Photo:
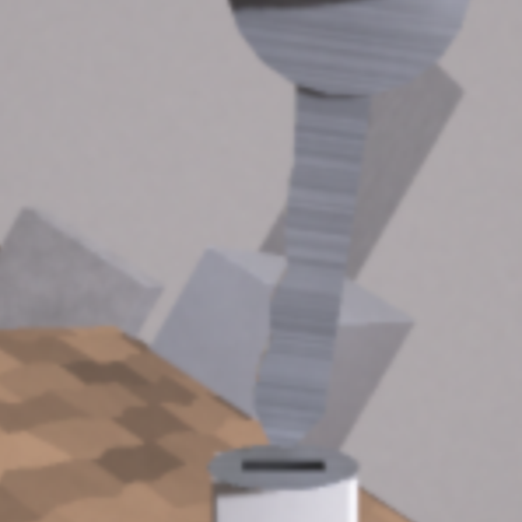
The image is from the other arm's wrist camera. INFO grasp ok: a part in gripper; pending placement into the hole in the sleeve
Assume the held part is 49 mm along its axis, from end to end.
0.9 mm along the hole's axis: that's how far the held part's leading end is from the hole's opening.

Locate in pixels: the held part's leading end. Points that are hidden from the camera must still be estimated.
(280, 441)
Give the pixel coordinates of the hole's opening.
(283, 466)
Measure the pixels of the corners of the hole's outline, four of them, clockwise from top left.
(242, 460), (324, 460), (325, 472), (241, 472)
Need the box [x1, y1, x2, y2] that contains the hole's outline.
[241, 460, 325, 472]
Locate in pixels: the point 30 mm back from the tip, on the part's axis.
(331, 87)
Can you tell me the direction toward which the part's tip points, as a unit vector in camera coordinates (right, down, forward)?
[-0.14, 0.98, 0.13]
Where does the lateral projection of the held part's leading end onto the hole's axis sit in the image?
(283, 455)
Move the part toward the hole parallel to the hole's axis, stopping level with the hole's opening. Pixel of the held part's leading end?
(280, 451)
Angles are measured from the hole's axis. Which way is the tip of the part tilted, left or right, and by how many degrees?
Left, 8 degrees
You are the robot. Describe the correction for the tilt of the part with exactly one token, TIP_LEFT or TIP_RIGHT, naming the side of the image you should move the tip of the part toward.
TIP_RIGHT
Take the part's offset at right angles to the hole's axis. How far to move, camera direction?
4.0 mm toward the camera.
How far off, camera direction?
4.0 mm too far from the camera.
